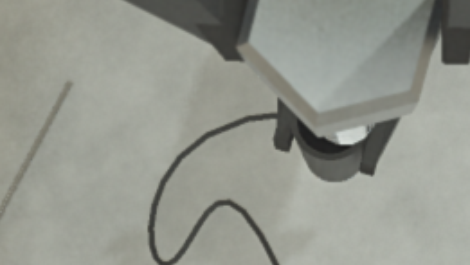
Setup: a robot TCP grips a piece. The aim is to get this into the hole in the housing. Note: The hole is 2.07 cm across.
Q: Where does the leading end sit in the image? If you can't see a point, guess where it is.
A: x=344, y=112
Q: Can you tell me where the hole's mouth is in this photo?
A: x=329, y=121
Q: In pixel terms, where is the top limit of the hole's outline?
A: x=329, y=88
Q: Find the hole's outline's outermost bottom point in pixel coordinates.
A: x=329, y=153
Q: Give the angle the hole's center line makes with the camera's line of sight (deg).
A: 10.5°
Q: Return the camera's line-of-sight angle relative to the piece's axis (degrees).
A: 7.9°
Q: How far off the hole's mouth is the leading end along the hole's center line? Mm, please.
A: Hard to tell from nearly end-on: about 0 to 19 mm. A side view would help.
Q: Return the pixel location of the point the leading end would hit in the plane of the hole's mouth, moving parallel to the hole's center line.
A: x=344, y=120
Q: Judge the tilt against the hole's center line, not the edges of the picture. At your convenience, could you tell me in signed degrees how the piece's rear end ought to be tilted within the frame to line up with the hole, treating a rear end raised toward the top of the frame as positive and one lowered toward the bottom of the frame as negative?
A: +3.2°
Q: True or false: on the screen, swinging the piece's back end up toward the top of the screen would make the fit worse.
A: False
